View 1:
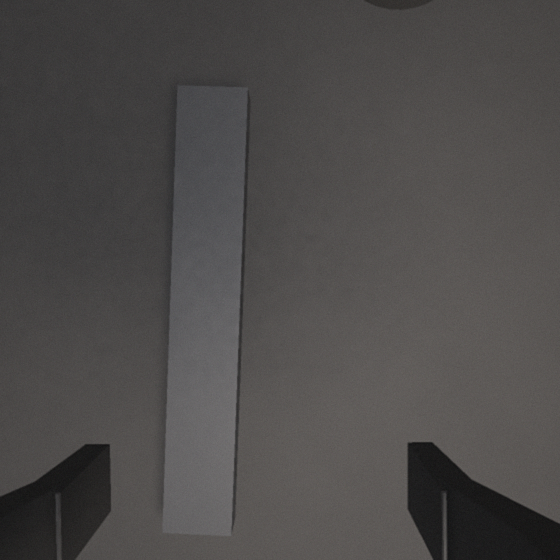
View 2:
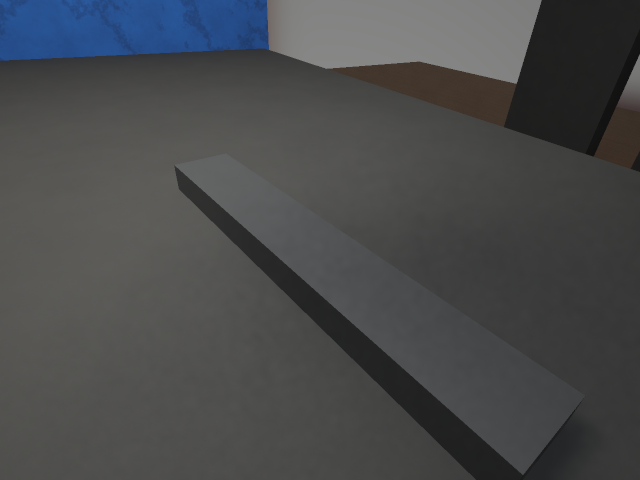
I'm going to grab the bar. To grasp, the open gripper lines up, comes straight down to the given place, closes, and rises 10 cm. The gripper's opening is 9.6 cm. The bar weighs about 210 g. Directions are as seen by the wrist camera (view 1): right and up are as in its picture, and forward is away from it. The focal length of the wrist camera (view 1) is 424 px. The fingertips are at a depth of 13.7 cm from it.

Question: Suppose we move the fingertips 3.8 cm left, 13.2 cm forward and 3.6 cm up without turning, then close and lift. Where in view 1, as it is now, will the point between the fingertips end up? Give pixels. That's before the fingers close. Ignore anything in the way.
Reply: (208, 323)

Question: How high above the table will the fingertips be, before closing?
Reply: 1.1 cm

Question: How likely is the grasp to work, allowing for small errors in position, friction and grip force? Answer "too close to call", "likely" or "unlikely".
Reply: likely

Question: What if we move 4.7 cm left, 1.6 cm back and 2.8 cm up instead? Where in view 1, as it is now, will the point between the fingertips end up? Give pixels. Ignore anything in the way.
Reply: (89, 404)

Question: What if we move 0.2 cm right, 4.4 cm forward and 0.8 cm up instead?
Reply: (268, 410)

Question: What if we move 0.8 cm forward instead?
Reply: (259, 465)

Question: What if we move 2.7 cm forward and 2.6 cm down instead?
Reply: (261, 510)
